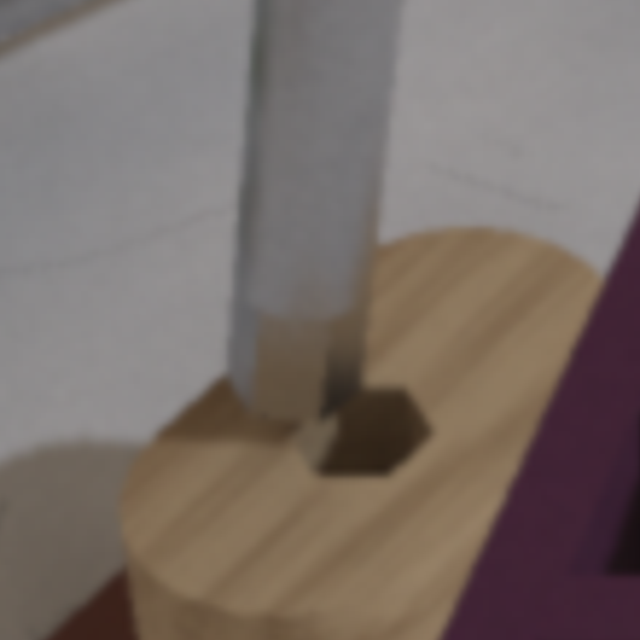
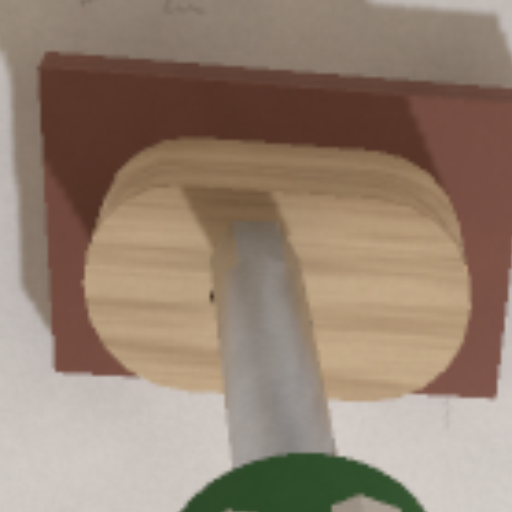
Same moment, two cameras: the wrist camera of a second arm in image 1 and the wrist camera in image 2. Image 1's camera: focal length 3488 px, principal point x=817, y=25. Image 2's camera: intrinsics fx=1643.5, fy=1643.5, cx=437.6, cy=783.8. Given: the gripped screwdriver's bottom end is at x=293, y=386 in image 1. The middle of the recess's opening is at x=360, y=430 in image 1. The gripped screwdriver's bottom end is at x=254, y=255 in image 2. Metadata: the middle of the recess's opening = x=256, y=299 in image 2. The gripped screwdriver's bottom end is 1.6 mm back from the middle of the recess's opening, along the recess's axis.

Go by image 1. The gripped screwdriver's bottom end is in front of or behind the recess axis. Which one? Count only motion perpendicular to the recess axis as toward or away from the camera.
Behind
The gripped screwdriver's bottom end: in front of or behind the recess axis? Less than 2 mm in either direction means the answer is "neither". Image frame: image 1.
Behind
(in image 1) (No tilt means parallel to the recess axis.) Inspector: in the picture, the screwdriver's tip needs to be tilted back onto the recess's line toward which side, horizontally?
Right
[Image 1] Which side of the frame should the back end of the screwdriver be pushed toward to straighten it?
Left
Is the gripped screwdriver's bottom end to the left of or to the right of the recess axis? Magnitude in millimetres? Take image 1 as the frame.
Left, 4.2 mm
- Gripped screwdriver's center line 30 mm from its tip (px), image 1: x=325, y=35
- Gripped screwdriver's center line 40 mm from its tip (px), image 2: x=285, y=465
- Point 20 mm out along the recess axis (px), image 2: x=249, y=375
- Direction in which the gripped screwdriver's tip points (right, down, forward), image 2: [-0.15, -0.69, 0.71]
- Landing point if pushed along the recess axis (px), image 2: x=254, y=249
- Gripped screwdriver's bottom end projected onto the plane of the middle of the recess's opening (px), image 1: x=295, y=404
